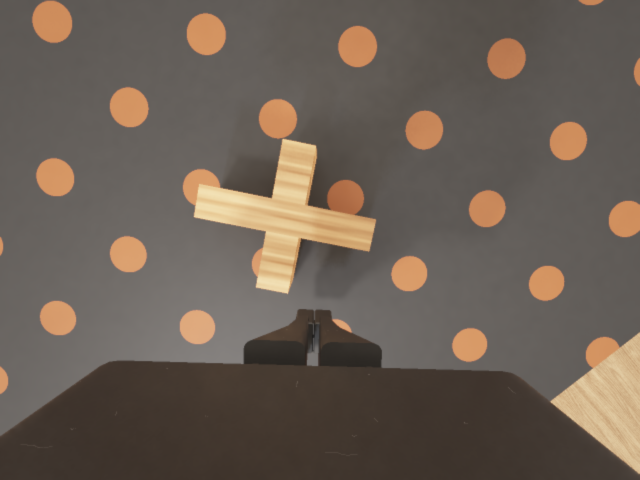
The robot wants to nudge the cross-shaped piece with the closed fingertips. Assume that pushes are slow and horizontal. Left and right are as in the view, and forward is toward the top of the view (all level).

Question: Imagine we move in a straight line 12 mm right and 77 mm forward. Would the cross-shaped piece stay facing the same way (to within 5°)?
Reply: No
